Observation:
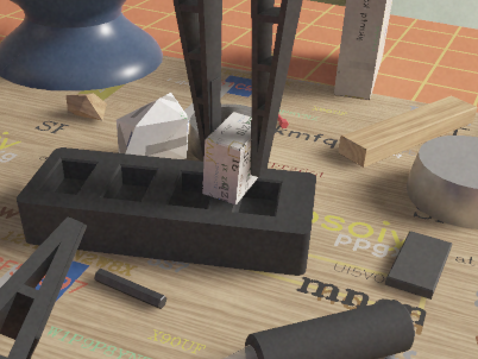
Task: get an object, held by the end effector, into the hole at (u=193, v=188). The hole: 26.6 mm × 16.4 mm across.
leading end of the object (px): (232, 184)
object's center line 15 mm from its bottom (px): (234, 154)
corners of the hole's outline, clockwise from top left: (181, 171), (217, 175), (206, 207), (167, 203)
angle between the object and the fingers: 9 deg
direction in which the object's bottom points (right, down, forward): [-0.08, 0.74, 0.67]
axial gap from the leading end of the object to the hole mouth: 0.11 cm
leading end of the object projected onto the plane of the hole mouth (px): (232, 187)
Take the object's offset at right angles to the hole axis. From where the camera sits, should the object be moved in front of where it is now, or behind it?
in front
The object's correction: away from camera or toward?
Toward the camera.
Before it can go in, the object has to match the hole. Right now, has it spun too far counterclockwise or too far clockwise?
clockwise
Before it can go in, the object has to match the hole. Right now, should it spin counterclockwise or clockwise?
counterclockwise
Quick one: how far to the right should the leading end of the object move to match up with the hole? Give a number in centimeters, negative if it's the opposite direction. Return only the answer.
-1.64
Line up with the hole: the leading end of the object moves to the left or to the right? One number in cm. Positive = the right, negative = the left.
-1.64
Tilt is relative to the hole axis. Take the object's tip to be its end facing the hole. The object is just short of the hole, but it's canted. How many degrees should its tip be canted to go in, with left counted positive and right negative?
-3°
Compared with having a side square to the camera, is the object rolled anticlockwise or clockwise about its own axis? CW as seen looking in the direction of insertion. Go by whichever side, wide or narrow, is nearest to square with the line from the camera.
clockwise
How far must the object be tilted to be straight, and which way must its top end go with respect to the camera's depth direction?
4 degrees, top end away from the camera
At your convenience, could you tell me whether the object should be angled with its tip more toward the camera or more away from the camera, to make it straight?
Toward
